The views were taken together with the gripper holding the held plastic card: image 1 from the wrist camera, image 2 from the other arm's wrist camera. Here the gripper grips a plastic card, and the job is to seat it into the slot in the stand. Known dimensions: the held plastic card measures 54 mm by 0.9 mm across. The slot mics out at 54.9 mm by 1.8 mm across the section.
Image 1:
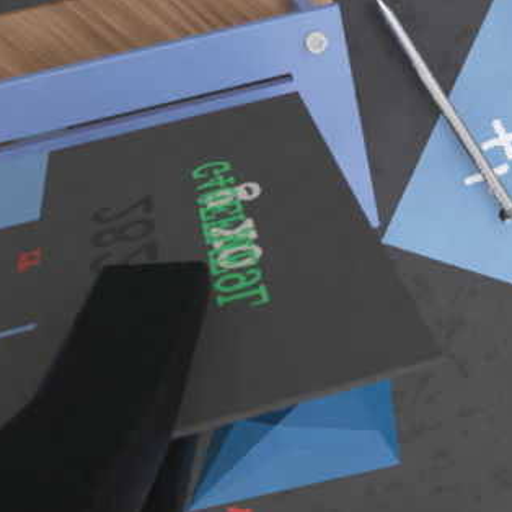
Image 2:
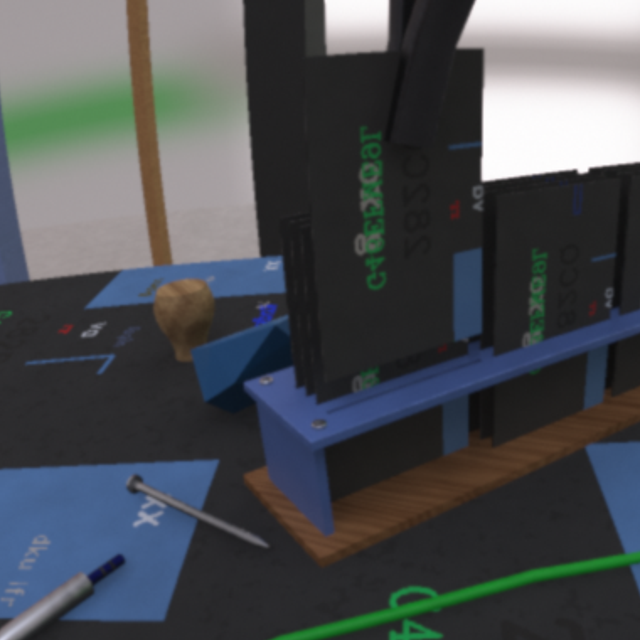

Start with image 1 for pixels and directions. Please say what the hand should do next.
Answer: It's lined up and straight, so slide it straight in.
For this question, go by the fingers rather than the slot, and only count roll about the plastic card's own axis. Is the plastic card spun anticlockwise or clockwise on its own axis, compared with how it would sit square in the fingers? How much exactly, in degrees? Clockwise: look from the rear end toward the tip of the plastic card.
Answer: 6° anticlockwise
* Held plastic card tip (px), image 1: (145,129)
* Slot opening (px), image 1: (144,112)
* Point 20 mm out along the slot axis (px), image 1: (148,152)
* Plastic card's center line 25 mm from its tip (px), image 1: (151,186)
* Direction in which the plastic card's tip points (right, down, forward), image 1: [-0.19, -0.34, 0.92]
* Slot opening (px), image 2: (408,384)
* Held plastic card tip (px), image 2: (407,355)
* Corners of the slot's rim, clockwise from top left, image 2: (327,411), (477,359), (481,361), (330,413)
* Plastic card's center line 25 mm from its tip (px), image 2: (404,273)
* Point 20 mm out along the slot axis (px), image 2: (405,321)
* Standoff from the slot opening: 9.2 mm
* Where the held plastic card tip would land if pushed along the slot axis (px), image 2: (408,384)
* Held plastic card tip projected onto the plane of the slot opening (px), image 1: (144,112)
